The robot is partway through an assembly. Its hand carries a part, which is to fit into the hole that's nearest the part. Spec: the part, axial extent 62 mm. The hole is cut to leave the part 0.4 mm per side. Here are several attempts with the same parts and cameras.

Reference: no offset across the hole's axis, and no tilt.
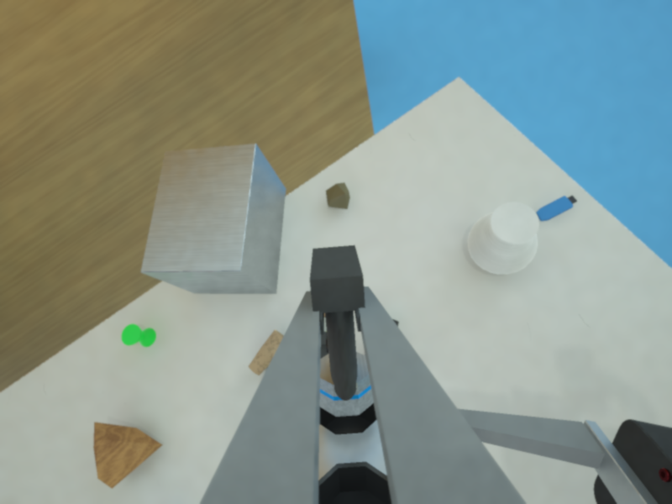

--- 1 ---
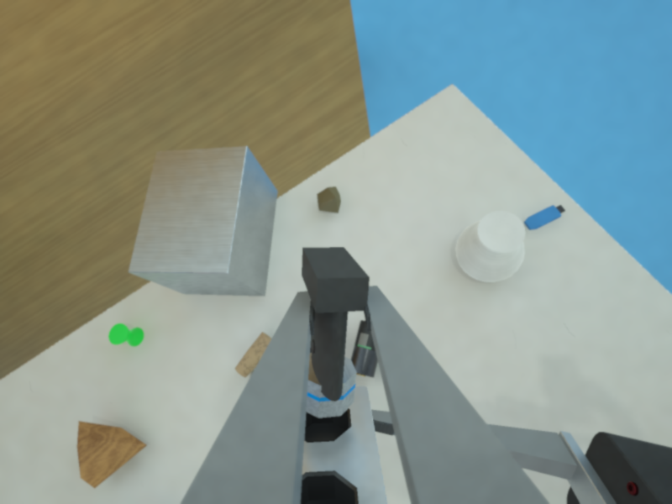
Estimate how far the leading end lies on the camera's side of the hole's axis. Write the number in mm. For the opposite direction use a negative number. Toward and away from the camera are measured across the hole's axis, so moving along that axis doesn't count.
0.3
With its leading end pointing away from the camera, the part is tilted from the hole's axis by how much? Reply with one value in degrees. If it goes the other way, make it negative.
0
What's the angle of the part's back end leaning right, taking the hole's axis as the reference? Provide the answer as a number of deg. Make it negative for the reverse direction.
6
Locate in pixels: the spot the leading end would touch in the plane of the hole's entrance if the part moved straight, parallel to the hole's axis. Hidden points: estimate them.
(326, 419)
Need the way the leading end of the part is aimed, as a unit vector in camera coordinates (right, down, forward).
[-0.05, 0.96, 0.29]

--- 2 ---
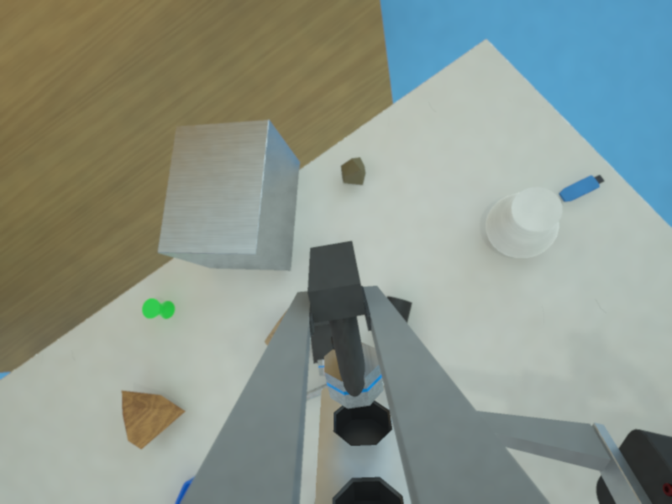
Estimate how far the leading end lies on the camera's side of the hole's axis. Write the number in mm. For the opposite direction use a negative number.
-3.4
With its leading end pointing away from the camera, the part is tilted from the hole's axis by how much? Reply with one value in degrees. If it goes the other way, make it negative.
1
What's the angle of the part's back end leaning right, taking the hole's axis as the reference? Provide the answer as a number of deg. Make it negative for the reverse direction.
-5
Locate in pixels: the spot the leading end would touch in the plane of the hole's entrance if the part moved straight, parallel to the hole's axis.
(358, 414)
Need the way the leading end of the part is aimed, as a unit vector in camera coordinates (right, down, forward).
[0.18, 0.89, 0.41]

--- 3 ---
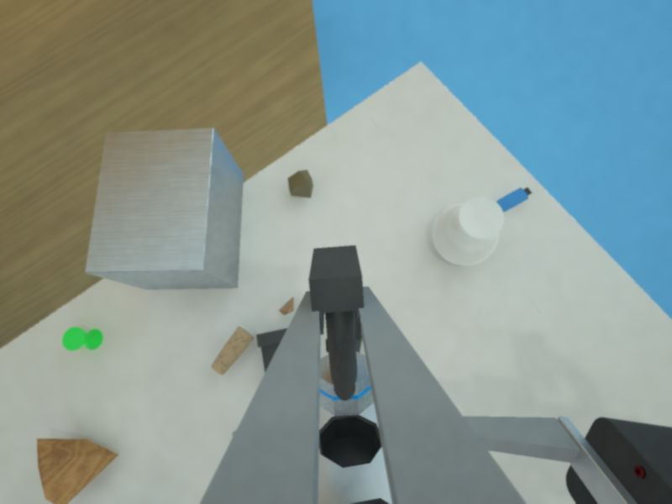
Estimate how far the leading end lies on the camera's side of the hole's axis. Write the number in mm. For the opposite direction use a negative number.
-10.1
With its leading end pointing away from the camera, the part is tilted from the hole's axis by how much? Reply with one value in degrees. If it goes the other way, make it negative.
-4
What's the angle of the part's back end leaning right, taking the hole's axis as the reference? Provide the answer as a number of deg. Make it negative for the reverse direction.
-2
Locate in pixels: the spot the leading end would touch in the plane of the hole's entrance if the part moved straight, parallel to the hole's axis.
(346, 419)
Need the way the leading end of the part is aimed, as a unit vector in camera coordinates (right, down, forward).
[0.08, 0.95, 0.30]

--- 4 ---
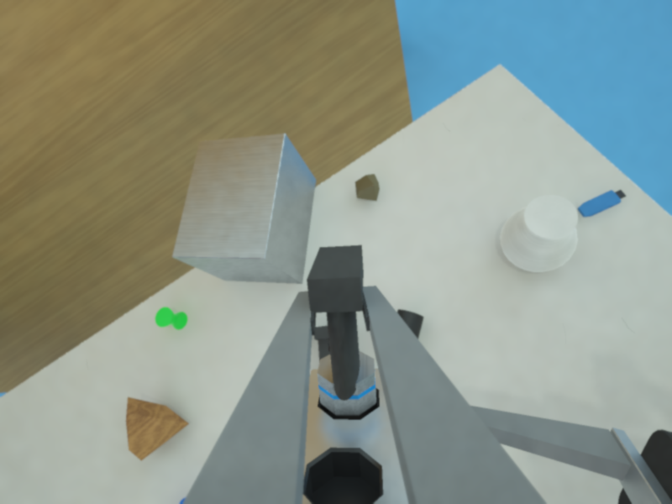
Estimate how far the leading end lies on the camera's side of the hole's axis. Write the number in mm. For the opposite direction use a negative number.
-0.3
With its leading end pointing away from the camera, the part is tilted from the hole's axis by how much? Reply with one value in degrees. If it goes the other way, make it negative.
0
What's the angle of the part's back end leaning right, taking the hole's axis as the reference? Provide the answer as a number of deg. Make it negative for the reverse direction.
0
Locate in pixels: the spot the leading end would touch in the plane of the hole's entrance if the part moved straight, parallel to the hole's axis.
(348, 397)
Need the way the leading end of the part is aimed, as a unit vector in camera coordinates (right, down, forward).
[0.09, 0.95, 0.30]

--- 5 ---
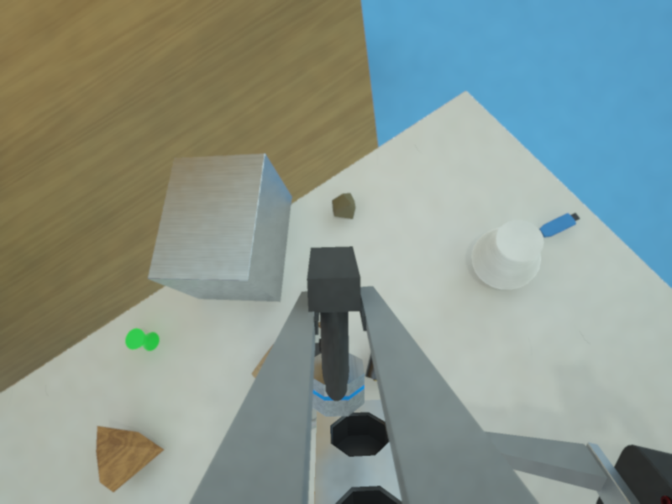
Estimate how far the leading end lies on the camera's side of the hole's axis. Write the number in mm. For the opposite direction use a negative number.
0.6
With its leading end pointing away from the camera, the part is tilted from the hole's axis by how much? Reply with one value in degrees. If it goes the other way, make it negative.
0
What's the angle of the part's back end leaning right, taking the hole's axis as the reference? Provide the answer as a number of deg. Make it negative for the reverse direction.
2
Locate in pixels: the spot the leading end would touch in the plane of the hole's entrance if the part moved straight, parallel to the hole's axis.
(338, 434)
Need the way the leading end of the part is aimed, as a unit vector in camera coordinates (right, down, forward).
[0.03, 0.95, 0.30]

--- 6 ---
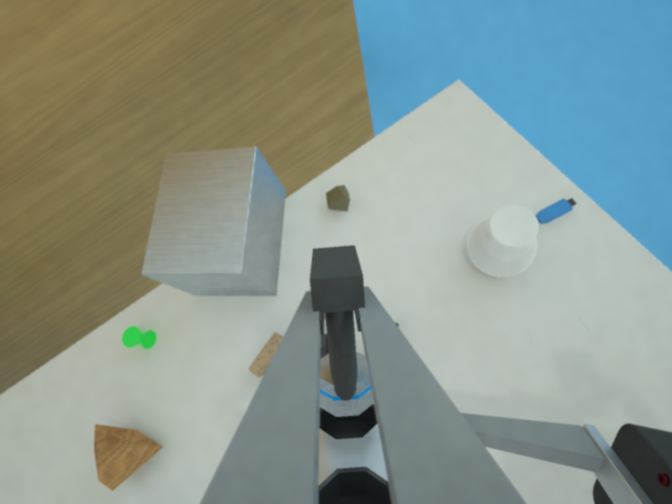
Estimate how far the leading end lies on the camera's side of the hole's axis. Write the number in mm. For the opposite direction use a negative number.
0.3
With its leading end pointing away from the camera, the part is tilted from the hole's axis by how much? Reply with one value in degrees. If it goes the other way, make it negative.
0
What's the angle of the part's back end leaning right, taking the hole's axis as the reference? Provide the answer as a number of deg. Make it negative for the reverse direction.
0
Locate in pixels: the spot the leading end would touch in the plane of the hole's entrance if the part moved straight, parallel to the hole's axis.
(347, 416)
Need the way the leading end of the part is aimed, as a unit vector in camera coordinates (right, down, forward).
[0.08, 0.95, 0.29]

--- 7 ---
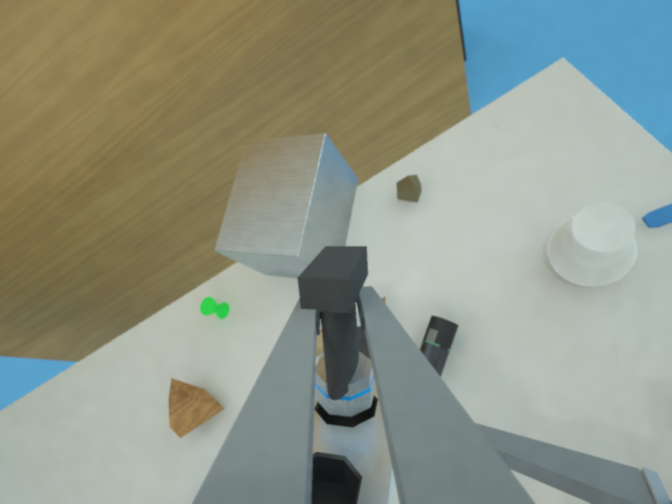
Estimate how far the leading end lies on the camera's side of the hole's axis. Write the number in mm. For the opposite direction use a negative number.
-0.2
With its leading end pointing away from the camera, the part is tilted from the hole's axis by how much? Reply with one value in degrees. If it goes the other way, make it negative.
0
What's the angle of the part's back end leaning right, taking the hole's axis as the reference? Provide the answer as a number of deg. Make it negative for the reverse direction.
0
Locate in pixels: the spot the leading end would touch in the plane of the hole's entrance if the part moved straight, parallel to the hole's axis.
(346, 403)
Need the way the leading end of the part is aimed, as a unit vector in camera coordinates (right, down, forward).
[0.08, 0.95, 0.30]
